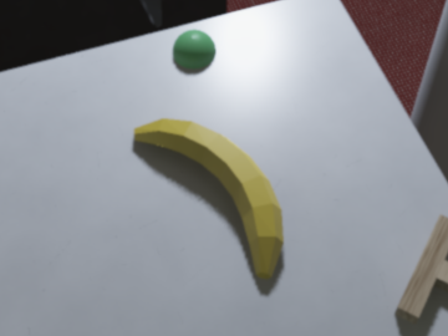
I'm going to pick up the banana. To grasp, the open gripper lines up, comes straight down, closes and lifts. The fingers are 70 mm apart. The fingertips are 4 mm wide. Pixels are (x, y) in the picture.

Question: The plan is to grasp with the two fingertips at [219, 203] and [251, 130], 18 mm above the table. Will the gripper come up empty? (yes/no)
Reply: yes
